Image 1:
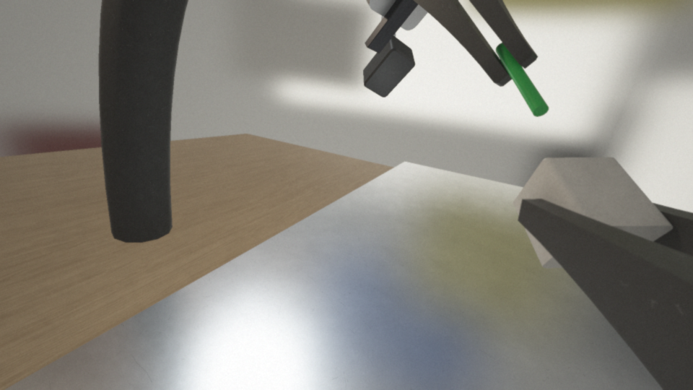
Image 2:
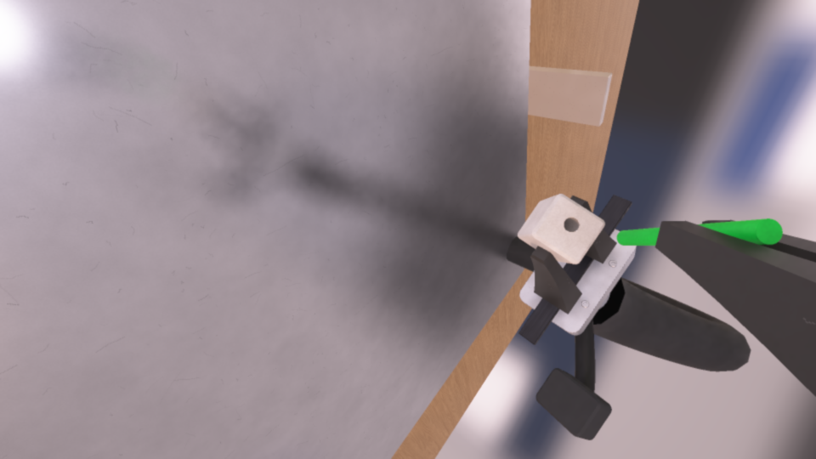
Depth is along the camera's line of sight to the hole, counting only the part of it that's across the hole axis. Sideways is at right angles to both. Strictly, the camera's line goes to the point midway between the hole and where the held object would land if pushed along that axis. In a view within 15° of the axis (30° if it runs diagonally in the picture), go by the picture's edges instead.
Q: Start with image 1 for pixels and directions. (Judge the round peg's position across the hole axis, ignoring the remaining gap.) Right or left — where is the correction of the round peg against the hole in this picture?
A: Left

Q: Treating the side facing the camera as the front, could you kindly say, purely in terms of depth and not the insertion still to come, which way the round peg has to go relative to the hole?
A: Toward the back

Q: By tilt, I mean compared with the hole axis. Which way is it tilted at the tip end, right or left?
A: left
